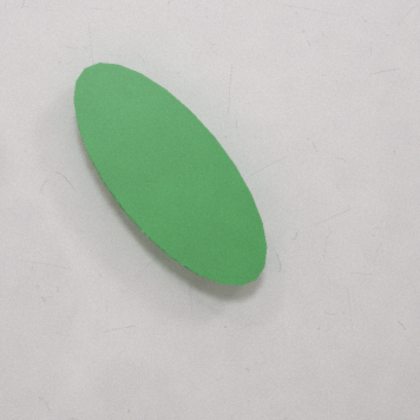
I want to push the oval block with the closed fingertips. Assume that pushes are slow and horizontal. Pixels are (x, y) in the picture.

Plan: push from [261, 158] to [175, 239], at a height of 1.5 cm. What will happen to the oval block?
It slides, and turns clockwise by about 40° (seen from above).
